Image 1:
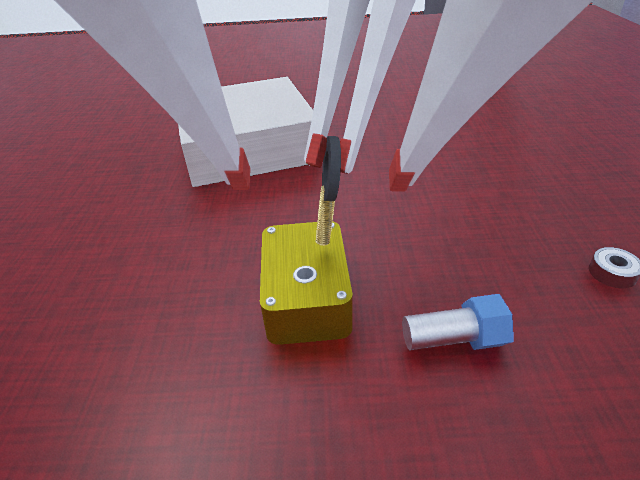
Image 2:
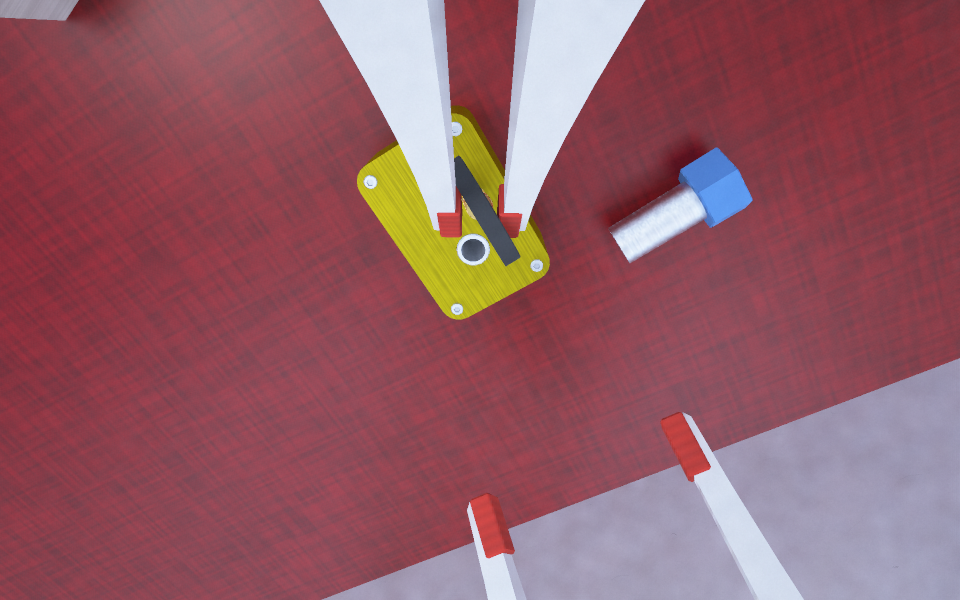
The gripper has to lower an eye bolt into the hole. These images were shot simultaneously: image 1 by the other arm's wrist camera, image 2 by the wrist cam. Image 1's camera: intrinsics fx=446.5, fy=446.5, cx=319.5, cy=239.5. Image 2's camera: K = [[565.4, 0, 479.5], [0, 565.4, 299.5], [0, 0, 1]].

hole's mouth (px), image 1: (305,273)
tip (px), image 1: (322,241)
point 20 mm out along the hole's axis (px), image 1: (302,243)
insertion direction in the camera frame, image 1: [0.05, 0.78, 0.63]
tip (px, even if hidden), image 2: (472,195)
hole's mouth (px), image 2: (473,250)
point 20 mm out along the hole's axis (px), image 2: (472,270)
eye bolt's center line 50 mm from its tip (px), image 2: (485,214)
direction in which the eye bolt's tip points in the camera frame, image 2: [-0.08, -0.27, 0.96]
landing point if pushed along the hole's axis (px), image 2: (472,192)
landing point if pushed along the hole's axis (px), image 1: (323,248)
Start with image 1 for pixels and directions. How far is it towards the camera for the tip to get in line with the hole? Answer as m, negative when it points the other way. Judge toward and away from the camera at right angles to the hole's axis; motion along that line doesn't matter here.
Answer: 0.019
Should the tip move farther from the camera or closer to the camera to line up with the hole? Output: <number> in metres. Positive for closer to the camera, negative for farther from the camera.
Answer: 0.019
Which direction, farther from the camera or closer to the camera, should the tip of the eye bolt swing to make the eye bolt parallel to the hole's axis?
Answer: farther
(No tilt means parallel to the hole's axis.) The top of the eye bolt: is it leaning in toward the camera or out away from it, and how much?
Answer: Out away from the camera, 5 degrees
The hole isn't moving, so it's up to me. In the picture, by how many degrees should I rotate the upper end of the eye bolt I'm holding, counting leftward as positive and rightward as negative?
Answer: 8°
